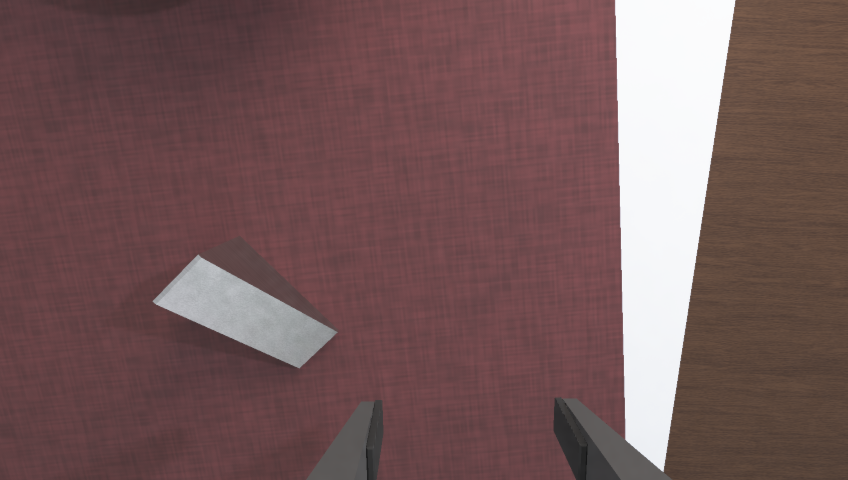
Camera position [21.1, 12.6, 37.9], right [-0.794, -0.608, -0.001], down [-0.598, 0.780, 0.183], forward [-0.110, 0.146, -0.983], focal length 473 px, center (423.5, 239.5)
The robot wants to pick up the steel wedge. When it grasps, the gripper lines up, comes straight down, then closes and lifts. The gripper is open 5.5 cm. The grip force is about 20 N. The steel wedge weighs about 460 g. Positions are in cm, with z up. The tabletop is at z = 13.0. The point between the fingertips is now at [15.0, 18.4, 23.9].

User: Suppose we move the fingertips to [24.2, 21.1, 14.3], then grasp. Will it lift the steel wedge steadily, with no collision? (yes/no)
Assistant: no

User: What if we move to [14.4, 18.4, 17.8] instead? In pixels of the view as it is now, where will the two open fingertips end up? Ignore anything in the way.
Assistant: [404, 348] and [526, 346]

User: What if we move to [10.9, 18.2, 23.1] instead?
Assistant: [479, 464] and [637, 462]

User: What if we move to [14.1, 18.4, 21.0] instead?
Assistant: [406, 385] and [549, 383]

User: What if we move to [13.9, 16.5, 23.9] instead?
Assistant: [444, 393] and [616, 390]

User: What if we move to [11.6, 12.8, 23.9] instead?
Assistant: [574, 347] and [750, 345]

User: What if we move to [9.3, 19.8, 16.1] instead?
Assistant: [468, 414] and [578, 413]
